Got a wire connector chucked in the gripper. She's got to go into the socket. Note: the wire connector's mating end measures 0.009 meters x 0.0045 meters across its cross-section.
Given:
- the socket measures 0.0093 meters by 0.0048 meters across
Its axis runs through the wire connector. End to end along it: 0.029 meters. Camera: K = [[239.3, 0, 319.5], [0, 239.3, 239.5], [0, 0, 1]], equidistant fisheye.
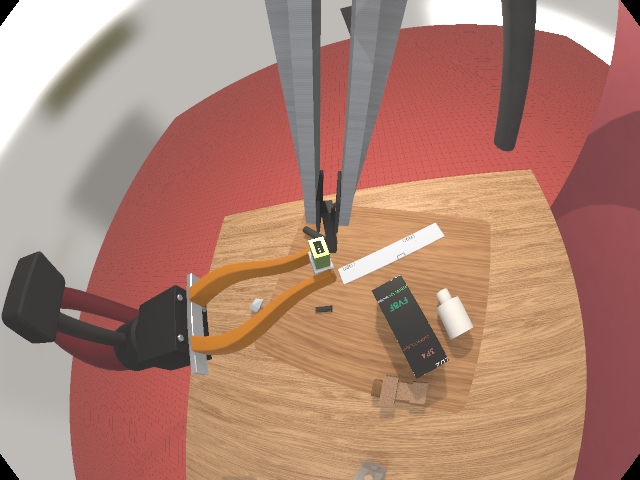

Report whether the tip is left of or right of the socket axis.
Right

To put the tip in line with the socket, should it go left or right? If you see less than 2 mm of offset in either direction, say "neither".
Left

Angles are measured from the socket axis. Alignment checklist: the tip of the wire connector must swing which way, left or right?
left

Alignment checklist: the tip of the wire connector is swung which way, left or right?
right

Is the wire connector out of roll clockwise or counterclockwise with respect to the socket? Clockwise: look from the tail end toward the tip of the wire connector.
Clockwise

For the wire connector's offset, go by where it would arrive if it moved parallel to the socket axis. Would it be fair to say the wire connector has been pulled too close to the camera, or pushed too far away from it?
pulled

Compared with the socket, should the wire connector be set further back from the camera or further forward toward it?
Further back

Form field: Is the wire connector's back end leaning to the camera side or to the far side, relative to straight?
The back end leans 8° to the far side.
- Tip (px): [333, 247]
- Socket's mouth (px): [318, 247]
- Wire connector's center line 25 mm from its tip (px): [327, 212]
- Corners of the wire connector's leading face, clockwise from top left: [329, 241], [337, 241], [336, 253], [328, 253]
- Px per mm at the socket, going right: 1.7
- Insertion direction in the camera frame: [0.08, 0.61, 0.79]
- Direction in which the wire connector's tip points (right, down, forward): [0.15, 0.71, 0.69]
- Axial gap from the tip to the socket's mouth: 2 mm
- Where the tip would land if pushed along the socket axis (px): [333, 249]
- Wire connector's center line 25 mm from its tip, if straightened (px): [331, 217]
